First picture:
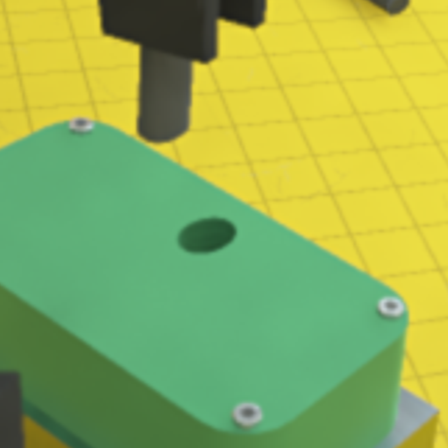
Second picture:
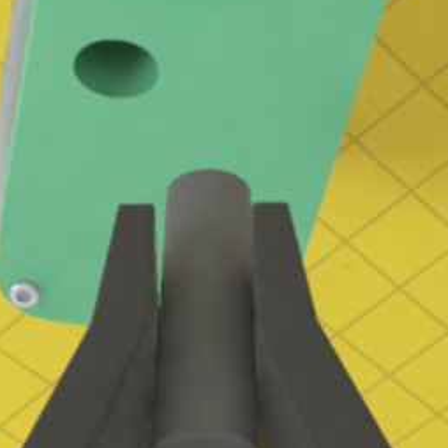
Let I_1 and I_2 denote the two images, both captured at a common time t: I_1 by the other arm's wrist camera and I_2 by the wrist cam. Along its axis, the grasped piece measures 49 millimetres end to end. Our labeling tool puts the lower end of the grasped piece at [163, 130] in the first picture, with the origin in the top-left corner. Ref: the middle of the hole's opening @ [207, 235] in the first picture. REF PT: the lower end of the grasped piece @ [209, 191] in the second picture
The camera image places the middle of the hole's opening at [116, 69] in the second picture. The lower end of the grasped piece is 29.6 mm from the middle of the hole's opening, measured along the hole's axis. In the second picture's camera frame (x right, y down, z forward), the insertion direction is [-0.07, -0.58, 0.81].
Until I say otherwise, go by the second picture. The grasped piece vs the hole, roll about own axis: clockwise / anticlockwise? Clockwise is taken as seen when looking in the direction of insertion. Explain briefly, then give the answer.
Across its tip, its midline runs from [173, 192] to [245, 191]
Matched to the hole, that would run from [173, 185] to [244, 198]
So it's rolled about 13° anticlockwise
Final answer: Anticlockwise

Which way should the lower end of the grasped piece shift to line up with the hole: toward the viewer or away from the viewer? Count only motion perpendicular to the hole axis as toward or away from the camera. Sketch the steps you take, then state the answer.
The second picture: tip at [209, 191], hole at [116, 69]
The first picture: tip at [163, 130], hole at [207, 235]
Let g be the gap along the axis, d the offset away from the second picture's camera, and s the offset to the right in the second picture
s ≈ 12.0 mm
In the second picture it looks 15.7 mm out along the axis: 0.49 g + 0.87 d - 0.05 s = 15.7
In the first picture it looks 17.8 mm out along the axis: 0.79 g + 0.31 d - 0.53 s = 17.8
Solving: g = 29.8 mm, d = 1.9 mm
Final answer: Toward

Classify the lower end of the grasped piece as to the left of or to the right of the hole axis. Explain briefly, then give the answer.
Tip at [209, 191], hole at [116, 69]
Gap along the axis ≈ 29.6 mm
Pushed straight in, it lands at [198, 78]
Its miss has a component of 82.0 px to the right
Scale that way ≈ 6.84 px/mm
Offset = 82.0 / 6.84 = 12.0 mm
Final answer: Right

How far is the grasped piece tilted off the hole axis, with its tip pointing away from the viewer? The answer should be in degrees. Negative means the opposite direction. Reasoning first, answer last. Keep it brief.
If it were straight, the grasped piece would be seen about 35° from end-on
It's seen about 34° from end-on
Its tail end leans 35 - 34 = 1° toward the viewer, so its tip points away from the viewer
Final answer: 1

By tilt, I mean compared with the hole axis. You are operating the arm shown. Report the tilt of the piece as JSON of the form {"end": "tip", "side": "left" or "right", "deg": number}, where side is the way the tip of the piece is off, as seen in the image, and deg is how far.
{"end": "tip", "side": "right", "deg": 4}

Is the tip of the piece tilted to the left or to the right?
The tip is tilted to the right.
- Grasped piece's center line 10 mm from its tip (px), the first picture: [165, 79]
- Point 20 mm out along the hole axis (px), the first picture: [208, 147]
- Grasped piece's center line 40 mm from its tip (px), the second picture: [204, 402]
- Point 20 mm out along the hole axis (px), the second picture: [115, 142]
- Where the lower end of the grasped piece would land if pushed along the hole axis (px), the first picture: [163, 265]
